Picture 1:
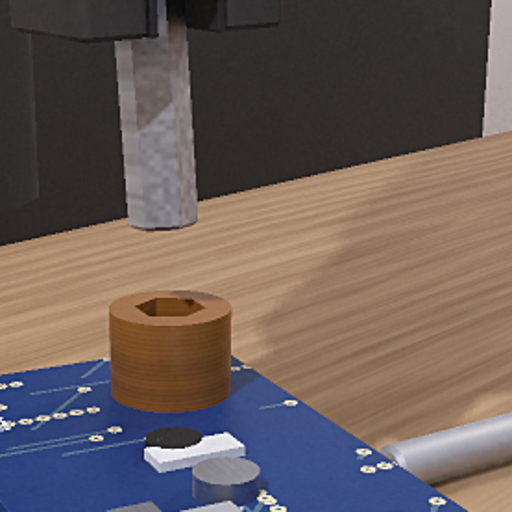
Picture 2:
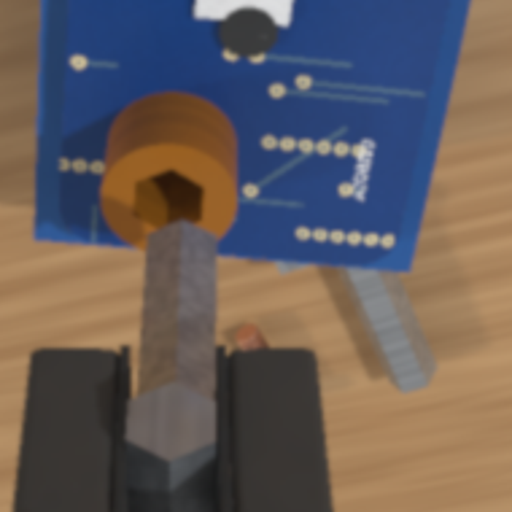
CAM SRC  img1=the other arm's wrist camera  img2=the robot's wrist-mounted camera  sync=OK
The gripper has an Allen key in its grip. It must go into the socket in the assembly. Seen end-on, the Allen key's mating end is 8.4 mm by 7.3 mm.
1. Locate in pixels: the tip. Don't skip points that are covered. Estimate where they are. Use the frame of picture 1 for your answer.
(163, 226)
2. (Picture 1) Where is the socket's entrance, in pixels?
(170, 307)
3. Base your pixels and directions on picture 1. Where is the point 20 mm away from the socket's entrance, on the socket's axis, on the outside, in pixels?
(168, 146)
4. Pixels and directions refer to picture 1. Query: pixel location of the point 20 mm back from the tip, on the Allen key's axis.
(151, 55)
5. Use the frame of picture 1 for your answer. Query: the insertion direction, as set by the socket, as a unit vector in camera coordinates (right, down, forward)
[-0.01, 0.94, 0.33]
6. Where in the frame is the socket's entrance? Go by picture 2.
(168, 201)
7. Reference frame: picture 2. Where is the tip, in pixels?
(182, 246)
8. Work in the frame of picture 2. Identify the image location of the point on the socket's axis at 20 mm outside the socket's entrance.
(160, 317)
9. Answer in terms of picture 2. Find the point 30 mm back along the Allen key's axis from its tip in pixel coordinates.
(173, 475)
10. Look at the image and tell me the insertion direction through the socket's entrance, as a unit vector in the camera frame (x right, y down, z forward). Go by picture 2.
[0.04, -0.60, 0.80]
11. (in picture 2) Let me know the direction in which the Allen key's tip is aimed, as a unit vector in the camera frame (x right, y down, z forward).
[0.03, -0.68, 0.73]
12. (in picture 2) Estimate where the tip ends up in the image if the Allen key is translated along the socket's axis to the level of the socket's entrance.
(185, 186)
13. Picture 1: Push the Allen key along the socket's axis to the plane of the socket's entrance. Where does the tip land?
(165, 313)
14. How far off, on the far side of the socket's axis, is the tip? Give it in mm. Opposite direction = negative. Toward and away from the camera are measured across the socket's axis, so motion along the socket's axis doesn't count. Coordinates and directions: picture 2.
-2
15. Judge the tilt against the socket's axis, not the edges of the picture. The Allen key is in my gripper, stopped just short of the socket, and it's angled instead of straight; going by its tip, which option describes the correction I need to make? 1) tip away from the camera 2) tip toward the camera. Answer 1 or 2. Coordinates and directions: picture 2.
1
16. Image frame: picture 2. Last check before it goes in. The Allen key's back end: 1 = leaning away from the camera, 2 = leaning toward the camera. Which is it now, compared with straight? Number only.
1
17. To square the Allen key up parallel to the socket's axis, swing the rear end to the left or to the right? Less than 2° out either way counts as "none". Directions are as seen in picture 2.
none
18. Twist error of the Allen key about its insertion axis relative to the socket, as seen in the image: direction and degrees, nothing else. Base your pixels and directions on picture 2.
counterclockwise 4.7°
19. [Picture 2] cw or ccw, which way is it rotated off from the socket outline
ccw
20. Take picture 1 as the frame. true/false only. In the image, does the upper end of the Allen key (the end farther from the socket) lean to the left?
true
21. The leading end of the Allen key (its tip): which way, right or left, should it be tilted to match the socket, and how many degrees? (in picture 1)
Left, 3.1°
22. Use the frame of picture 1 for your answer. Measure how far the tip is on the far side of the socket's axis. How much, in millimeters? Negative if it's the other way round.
-3
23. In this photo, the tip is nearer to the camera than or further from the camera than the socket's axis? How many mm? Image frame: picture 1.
Nearer, 3 mm
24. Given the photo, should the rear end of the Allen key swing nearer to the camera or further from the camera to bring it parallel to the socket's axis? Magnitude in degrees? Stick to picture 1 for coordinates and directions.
Nearer, 5.0°
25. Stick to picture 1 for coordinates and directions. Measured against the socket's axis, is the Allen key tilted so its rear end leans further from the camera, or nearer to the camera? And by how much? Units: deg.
Further, 5.0°
